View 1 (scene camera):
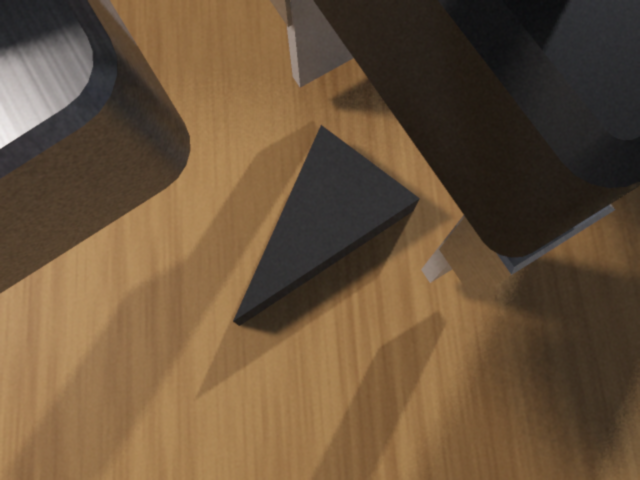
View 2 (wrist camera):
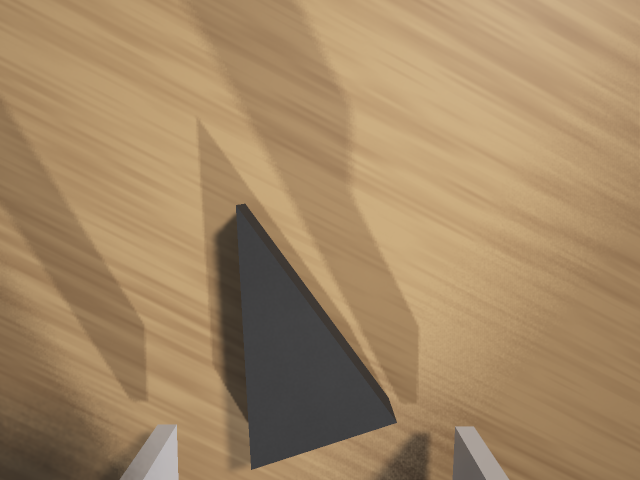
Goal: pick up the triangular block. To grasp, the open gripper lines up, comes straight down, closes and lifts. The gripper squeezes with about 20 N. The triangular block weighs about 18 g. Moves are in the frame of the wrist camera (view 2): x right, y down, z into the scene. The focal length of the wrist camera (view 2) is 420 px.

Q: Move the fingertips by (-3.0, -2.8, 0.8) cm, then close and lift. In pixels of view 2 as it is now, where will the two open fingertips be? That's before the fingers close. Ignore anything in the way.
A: (87, 352) and (342, 354)

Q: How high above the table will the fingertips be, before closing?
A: 0.2 cm

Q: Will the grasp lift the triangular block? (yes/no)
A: no
